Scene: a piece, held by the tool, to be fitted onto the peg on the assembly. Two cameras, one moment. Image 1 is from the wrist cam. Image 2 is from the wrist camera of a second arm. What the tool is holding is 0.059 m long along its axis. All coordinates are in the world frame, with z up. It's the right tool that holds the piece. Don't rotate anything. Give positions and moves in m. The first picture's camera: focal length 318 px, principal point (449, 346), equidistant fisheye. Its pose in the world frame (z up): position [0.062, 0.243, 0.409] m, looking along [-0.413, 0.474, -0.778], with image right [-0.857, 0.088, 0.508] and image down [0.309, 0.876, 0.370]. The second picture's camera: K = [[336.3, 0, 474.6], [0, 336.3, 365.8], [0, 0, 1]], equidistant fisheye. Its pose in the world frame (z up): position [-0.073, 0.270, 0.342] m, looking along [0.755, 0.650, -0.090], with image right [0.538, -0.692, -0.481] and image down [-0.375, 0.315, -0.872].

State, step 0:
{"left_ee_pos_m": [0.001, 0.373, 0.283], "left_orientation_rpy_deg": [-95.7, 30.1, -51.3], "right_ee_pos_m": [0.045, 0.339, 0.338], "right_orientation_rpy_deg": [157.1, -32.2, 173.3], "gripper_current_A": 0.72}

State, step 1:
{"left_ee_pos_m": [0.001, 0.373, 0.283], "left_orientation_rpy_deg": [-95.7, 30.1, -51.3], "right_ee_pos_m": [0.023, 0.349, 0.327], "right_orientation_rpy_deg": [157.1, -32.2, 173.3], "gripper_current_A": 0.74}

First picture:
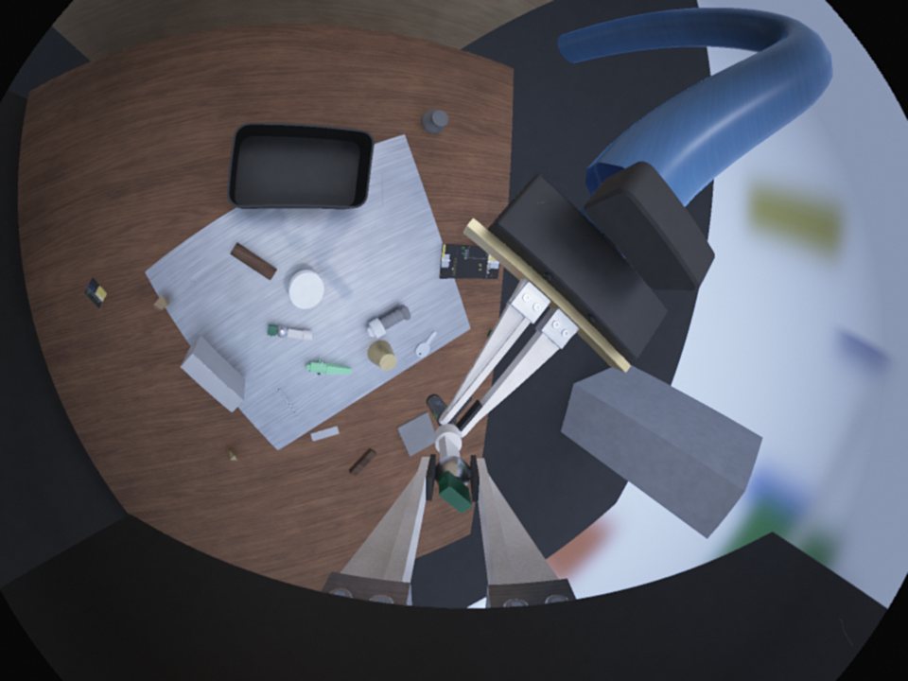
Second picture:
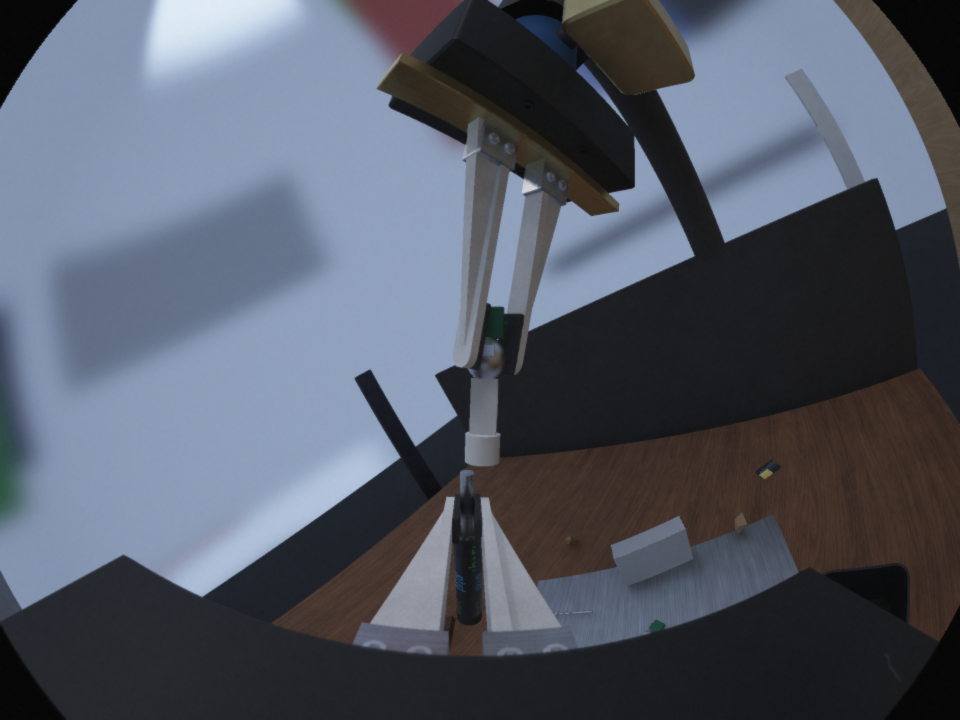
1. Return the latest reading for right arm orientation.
[157.1, -32.2, 173.3]
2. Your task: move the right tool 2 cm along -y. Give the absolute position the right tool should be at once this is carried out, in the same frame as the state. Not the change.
[0.023, 0.329, 0.327]
